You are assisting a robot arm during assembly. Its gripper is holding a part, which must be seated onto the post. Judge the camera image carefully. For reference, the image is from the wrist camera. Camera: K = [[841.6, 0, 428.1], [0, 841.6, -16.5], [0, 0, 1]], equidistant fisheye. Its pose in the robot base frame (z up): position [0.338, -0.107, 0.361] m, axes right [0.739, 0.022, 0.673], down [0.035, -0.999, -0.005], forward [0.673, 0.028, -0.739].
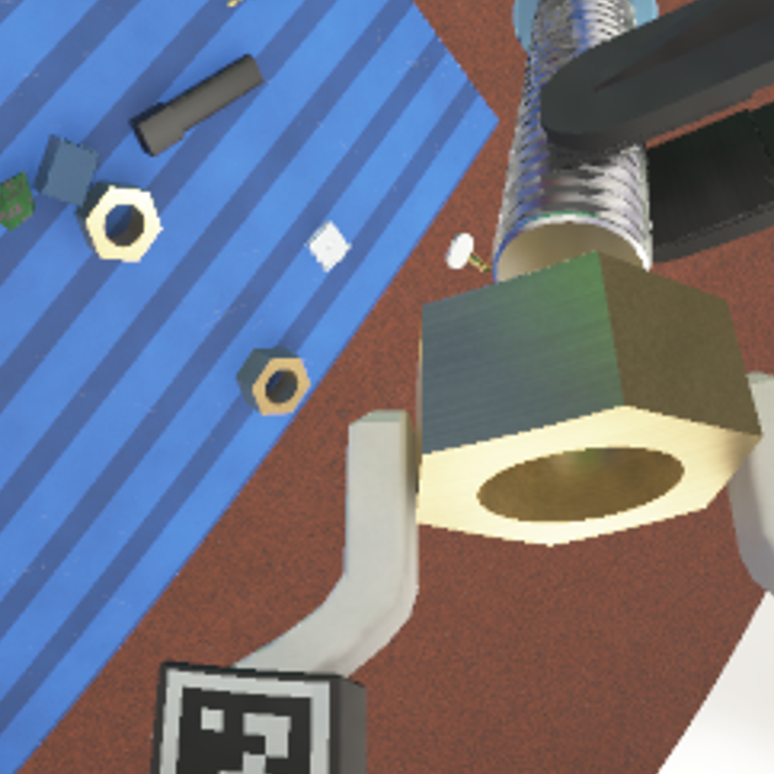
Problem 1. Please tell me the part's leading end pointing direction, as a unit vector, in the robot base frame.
[0.54, 0.58, -0.61]
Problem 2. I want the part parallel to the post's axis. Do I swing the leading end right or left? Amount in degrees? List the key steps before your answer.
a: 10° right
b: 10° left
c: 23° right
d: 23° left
Leading end at (564, 349)
10 mm back along its center line: (574, 428)
If it were straight, that would be at (558, 421)
The difference has a component of 17.1 px right
At about 9.73 px/mm, that's 17.1 / 9.73 = 1.8 mm
Its tail end leans asin(1.8 / 10) = 10° that way, so its leading end points left
So: a
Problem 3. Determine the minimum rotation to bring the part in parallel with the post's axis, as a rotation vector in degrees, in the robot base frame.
[-2, -9, -11]
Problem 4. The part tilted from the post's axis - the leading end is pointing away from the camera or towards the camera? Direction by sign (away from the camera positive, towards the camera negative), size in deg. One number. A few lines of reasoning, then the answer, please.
If it were straight, the part would be seen about 49° from end-on
It's seen about 59° from end-on
Its tail end leans 59 - 49 = 10° away from the camera, so its leading end points towards the camera
So: -10
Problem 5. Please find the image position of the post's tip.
(570, 277)
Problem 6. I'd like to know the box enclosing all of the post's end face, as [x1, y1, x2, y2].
[496, 221, 645, 326]
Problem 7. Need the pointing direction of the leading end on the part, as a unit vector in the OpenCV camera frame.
[0.00, -0.56, 0.83]
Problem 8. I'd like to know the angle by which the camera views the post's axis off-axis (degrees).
44°
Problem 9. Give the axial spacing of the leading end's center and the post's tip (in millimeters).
11.9 mm
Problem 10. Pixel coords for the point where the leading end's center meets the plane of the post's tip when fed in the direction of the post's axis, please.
(570, 276)
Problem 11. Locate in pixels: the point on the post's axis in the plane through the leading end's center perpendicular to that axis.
(564, 350)
